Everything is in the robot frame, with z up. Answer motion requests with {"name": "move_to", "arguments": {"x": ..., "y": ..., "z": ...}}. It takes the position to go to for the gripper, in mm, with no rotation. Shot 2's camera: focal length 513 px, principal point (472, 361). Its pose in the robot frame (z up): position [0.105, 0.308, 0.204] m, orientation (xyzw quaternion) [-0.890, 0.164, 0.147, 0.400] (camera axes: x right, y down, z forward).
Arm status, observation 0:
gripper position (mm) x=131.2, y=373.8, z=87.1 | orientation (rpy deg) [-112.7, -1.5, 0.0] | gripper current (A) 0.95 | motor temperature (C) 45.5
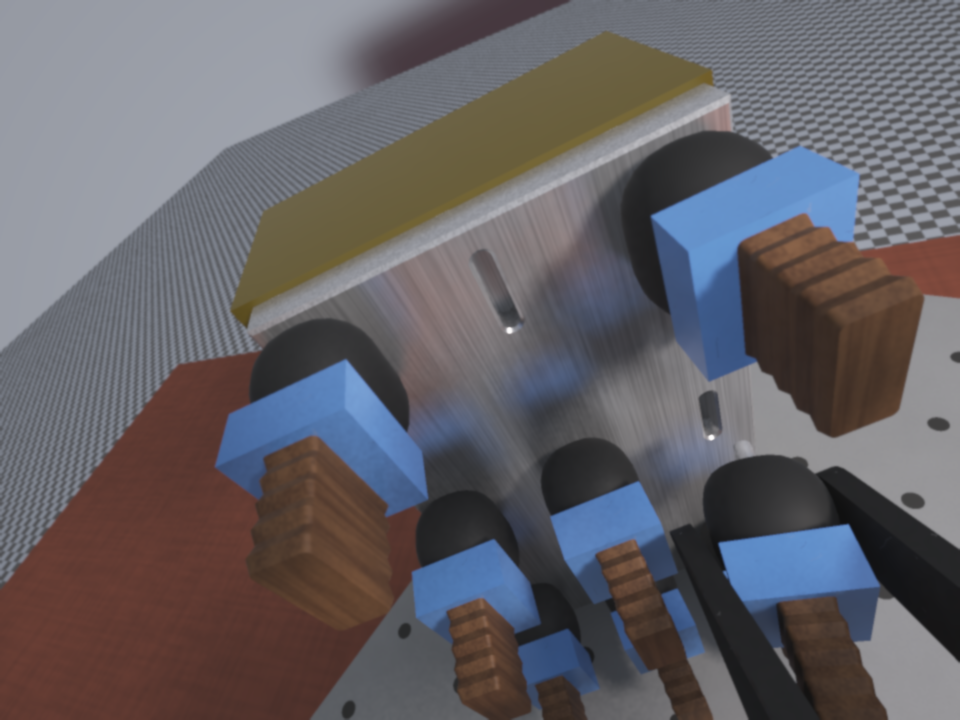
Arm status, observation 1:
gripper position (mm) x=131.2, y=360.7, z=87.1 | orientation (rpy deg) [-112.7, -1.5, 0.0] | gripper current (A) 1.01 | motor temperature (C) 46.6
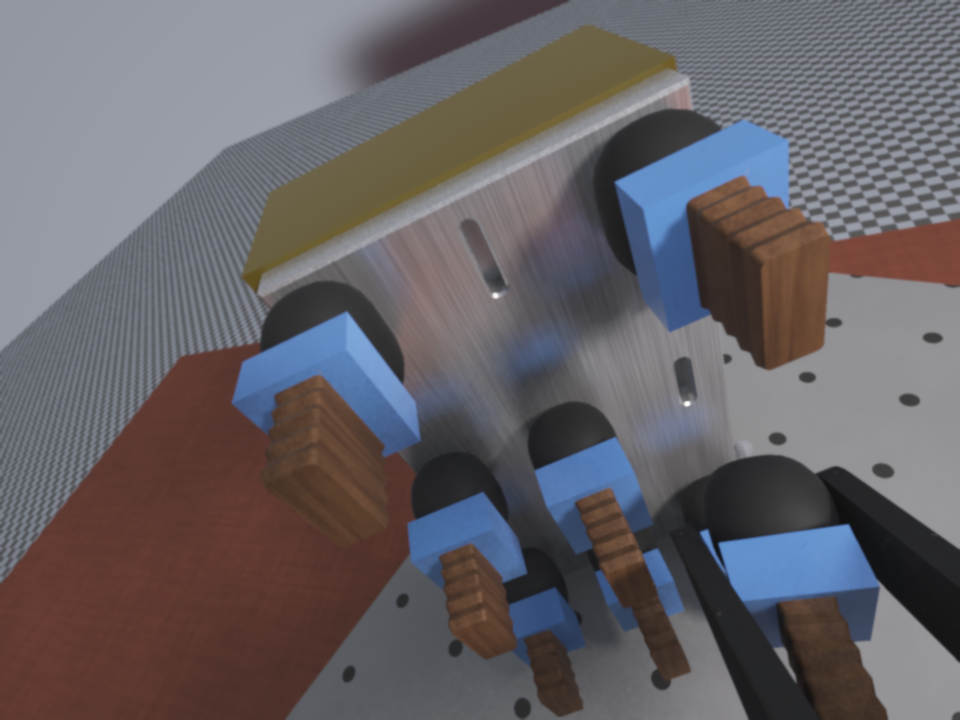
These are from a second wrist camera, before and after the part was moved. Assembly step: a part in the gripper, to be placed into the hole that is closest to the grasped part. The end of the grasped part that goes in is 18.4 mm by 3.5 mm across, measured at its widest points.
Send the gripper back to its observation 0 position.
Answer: {"name": "move_to", "arguments": {"x": 131.2, "y": 373.8, "z": 87.1}}
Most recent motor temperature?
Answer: 46.6 C
